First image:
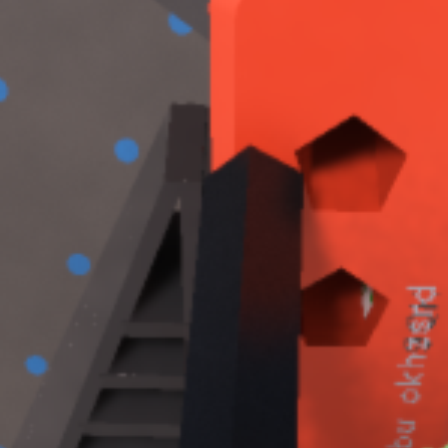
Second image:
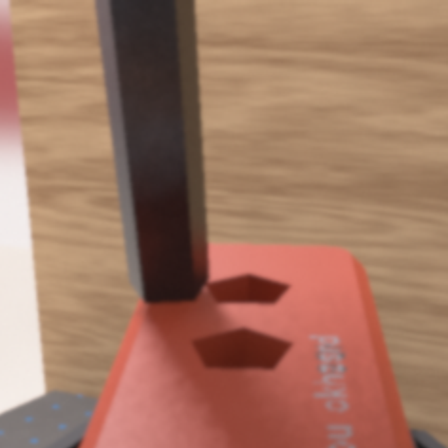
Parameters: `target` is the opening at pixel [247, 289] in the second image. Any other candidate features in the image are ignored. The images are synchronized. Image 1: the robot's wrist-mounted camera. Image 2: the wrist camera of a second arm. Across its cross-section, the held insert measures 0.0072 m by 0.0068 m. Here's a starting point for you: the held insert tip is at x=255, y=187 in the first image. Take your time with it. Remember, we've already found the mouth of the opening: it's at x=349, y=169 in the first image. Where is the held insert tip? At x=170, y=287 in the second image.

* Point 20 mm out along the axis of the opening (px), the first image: x=360, y=346
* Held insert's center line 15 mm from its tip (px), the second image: x=153, y=107
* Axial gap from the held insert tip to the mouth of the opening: 0.5 mm
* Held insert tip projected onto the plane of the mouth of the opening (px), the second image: x=170, y=293
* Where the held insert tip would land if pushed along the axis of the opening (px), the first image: x=255, y=183
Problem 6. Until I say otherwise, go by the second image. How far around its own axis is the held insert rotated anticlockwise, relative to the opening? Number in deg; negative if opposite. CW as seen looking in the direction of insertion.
+6
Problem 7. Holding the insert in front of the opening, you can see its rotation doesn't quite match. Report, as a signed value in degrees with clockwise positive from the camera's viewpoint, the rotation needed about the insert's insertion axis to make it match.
+6 degrees
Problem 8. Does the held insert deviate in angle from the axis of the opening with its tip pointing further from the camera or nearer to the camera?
Further
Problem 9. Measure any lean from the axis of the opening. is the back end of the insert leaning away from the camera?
no
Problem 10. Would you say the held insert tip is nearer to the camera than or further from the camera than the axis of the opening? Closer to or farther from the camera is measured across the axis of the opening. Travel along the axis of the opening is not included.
Nearer
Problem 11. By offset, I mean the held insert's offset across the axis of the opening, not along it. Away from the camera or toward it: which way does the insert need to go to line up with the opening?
away
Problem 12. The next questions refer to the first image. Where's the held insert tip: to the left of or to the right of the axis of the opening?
Left
